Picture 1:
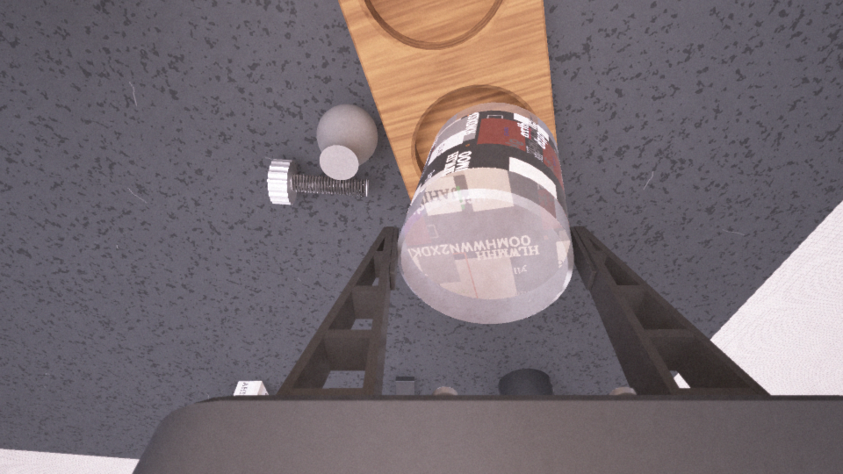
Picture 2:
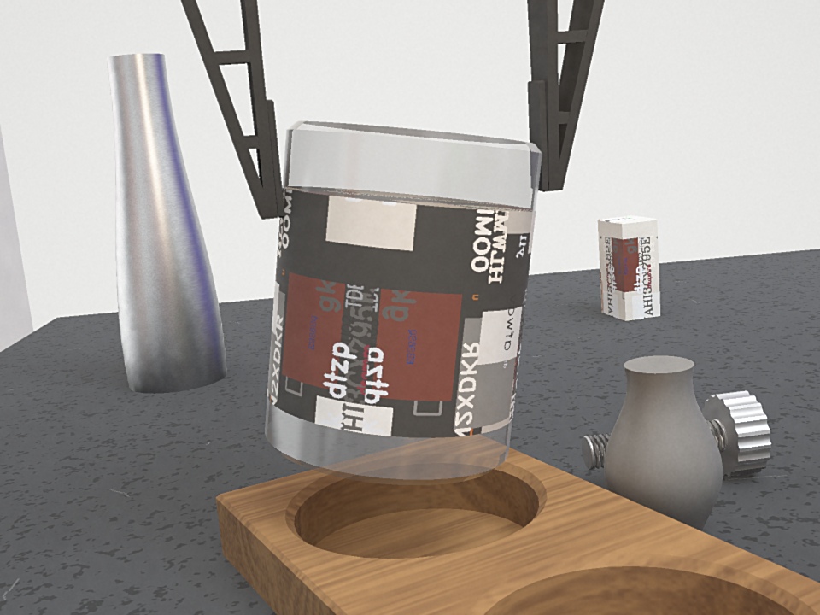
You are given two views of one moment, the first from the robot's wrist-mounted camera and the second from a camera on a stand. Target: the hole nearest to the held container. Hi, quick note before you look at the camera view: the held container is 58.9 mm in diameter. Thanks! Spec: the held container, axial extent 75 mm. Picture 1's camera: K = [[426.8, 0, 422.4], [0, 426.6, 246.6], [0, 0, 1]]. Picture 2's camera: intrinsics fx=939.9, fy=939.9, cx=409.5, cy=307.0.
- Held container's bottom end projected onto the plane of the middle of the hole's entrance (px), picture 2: (391, 505)
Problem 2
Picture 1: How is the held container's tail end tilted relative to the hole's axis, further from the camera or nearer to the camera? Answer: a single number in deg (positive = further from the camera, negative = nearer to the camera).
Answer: -3
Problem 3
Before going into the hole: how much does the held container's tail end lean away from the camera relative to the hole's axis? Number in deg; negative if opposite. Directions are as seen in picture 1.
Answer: -3
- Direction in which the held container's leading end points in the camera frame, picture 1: [0.18, -0.62, 0.77]
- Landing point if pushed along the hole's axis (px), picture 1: (488, 148)
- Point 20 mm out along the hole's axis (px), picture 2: (408, 422)
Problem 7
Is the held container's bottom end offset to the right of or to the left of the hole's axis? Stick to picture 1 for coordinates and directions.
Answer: Right
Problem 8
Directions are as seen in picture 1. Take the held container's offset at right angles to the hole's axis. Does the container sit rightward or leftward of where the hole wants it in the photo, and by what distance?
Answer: Rightward, 6.3 mm
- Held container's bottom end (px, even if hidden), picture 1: (492, 163)
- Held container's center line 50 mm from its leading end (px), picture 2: (405, 240)
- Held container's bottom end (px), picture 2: (386, 445)
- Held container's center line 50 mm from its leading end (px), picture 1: (486, 225)
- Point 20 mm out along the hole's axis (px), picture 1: (480, 170)
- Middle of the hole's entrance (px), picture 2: (415, 499)
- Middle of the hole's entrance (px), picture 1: (475, 150)
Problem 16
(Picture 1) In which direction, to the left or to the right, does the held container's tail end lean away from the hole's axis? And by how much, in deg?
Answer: Left, 10°
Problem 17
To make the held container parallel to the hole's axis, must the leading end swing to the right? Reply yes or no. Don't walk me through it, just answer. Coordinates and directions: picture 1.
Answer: No
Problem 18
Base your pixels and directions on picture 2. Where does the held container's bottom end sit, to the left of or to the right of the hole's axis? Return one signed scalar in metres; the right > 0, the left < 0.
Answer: -0.0059
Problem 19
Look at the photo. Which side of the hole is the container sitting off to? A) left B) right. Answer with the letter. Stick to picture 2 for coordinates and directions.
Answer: A
